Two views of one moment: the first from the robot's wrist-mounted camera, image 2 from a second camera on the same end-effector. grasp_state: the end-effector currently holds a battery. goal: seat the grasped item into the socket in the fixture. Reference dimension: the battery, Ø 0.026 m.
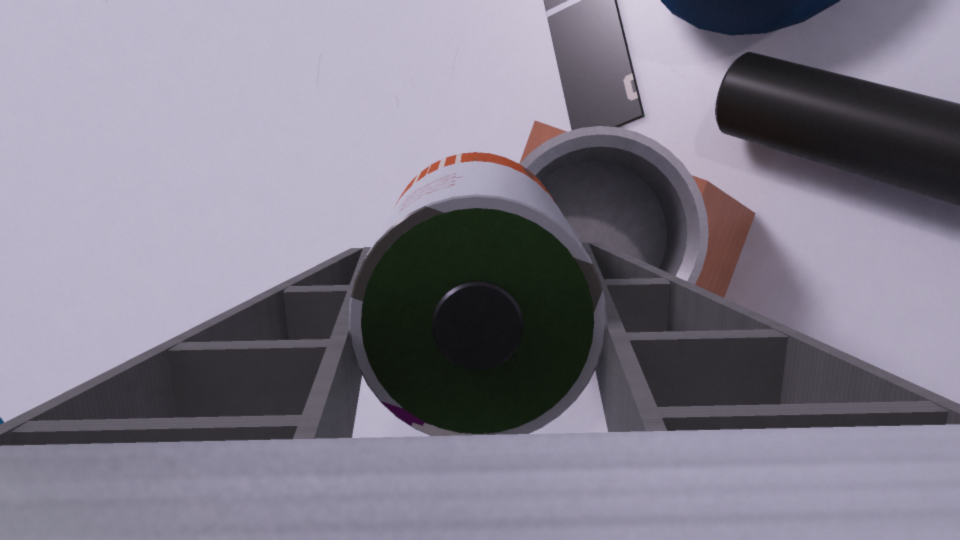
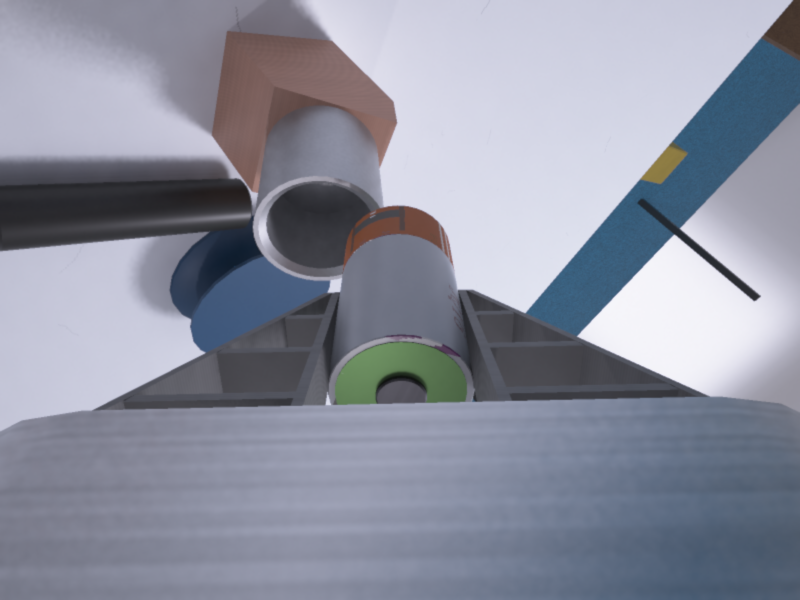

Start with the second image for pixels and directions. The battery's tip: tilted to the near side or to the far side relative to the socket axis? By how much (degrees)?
11° to the far side
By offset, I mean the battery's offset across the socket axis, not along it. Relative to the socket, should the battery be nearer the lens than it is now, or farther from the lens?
Farther
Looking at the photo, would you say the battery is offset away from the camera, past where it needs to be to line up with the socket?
No
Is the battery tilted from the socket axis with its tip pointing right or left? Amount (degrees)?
4° right
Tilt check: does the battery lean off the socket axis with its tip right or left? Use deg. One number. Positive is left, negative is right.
-4
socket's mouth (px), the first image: (600, 233)
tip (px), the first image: (475, 237)
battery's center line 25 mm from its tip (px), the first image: (476, 272)
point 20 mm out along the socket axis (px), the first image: (608, 230)
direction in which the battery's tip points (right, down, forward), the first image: [-0.01, -0.20, 0.98]
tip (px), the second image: (398, 252)
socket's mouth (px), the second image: (320, 232)
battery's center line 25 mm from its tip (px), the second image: (399, 310)
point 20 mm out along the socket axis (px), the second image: (320, 285)
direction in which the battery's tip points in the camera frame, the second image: [-0.01, -0.57, 0.82]
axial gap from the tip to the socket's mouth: 10.4 mm
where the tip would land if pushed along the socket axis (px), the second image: (394, 226)
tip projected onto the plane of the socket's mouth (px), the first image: (480, 238)
